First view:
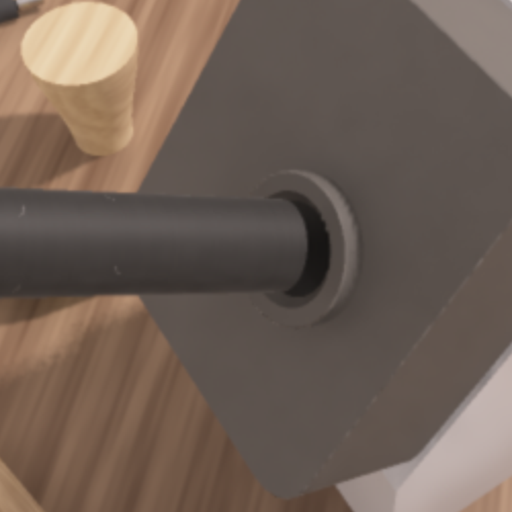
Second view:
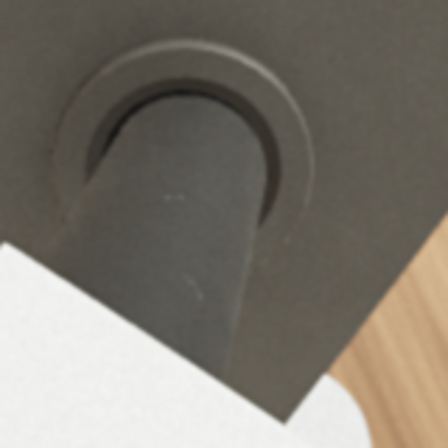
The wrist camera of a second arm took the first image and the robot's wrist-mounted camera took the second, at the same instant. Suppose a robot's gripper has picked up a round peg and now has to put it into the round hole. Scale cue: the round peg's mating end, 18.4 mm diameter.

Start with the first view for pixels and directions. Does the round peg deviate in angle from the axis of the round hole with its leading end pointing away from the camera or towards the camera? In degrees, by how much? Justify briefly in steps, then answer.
If it were straight, the round peg would be seen about 45° from end-on
It's seen about 55° from end-on
Its rear end leans 55 - 45 = 10° away from the camera, so its leading end points towards the camera
=> 10 degrees towards
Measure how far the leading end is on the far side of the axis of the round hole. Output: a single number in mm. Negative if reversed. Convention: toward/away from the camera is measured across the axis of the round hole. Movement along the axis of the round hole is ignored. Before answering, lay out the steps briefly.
The first view: leading end at (279, 245), round hole at (287, 249)
The second view: leading end at (187, 171), round hole at (183, 172)
Let g be the gap along the axis, d the offset away from the first view's camera, and s the offset downward in the first view
s ≈ -0.9 mm
In the first view it looks 1.6 mm out along the axis: 0.71 g + 0.71 d = 1.6
In the second view it looks 0.5 mm across the axis (right is positive): -1.0 d + 0.03 s = 0.5
Solving: g = 2.8 mm, d = -0.5 mm
=> -0.5
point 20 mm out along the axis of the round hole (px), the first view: (212, 255)
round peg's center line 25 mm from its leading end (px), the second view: (161, 238)
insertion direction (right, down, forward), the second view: [-0.02, -0.51, 0.86]
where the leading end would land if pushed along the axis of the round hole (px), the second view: (186, 164)
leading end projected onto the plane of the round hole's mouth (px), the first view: (289, 244)
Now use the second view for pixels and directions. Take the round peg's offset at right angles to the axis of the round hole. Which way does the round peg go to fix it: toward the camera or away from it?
Away from the camera, 0.9 mm.
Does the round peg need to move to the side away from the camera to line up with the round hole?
Yes
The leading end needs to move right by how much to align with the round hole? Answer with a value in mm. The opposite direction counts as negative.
-0.5
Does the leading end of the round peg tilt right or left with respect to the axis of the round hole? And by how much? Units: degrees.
9 degrees right
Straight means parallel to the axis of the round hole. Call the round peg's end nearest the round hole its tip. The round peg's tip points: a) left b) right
b
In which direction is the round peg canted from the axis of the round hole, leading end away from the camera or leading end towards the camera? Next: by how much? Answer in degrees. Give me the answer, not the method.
4 degrees away
